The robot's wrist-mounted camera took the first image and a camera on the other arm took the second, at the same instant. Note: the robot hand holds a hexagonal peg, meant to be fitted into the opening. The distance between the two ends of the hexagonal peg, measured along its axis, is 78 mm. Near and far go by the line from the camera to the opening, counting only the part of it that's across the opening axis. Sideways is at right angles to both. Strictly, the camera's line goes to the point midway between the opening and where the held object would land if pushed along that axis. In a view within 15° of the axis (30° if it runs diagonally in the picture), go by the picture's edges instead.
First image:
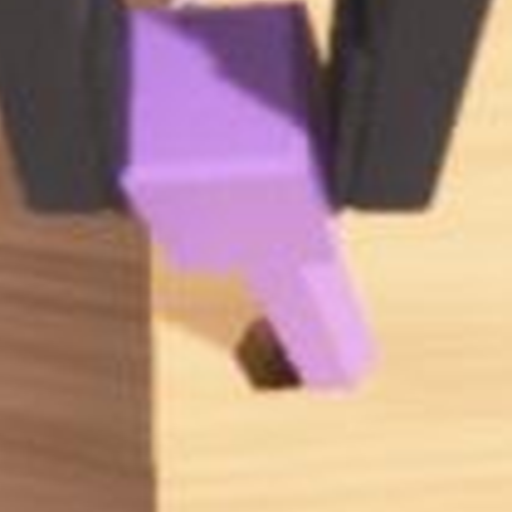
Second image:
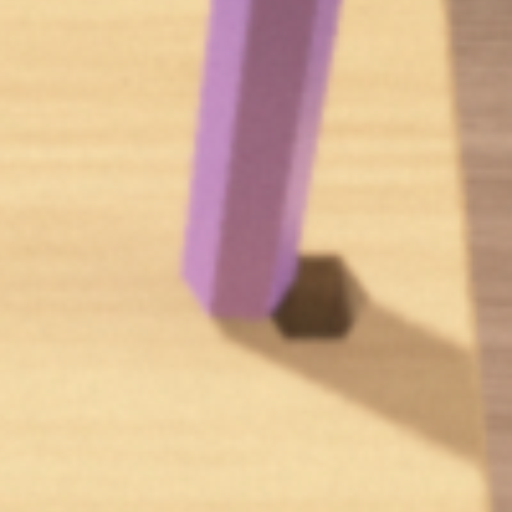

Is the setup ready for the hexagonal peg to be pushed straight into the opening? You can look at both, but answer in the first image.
No. Shift the hexagonal peg 5.9 mm left and 3.2 mm away from the camera. Then guide it straight in.
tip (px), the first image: (332, 353)
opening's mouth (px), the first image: (275, 354)
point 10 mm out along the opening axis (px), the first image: (263, 330)
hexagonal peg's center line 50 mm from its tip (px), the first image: (267, 209)
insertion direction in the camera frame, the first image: [0.15, 0.24, 0.96]
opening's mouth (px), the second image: (312, 296)
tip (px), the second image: (237, 275)
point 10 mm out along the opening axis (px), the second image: (321, 238)
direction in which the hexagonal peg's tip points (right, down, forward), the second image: [-0.08, 0.61, 0.79]
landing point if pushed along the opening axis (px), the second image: (235, 286)
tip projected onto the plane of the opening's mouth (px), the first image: (334, 358)
